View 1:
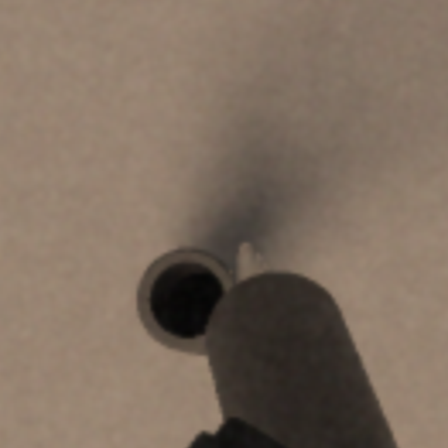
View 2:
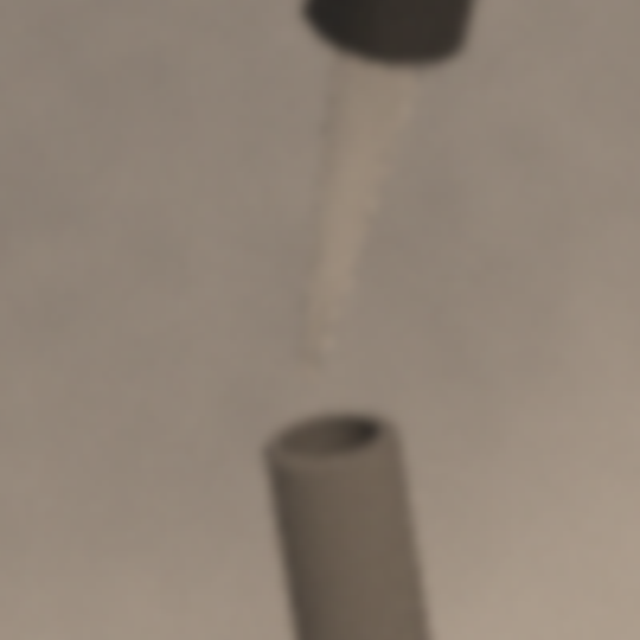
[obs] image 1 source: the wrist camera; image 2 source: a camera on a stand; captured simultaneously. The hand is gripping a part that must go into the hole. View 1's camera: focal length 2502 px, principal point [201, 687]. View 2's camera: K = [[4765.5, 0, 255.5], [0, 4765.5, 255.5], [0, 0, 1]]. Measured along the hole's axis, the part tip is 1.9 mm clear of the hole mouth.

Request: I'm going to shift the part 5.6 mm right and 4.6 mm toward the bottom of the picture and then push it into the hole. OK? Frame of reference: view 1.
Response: Not yet. That move goes the wrong way. Swing the part's back end 7 degrees left and 19 degrees toward the top of the picture, pivoting on its tip. Shift the part 5.6 mm left and 4.6 mm toward the bottom of the picture. Then slide it straight in.
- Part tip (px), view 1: [245, 249]
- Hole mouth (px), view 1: [187, 300]
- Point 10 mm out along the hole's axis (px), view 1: [181, 296]
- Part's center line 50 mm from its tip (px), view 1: [306, 431]
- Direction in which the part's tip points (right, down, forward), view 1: [-0.08, -0.43, 0.90]
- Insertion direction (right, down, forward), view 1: [0.05, -0.12, 0.99]
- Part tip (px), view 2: [305, 378]
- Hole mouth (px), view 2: [330, 436]
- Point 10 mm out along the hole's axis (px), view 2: [309, 306]
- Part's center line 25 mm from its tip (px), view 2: [376, 60]
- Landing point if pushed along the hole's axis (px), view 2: [309, 402]
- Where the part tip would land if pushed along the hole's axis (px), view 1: [246, 250]
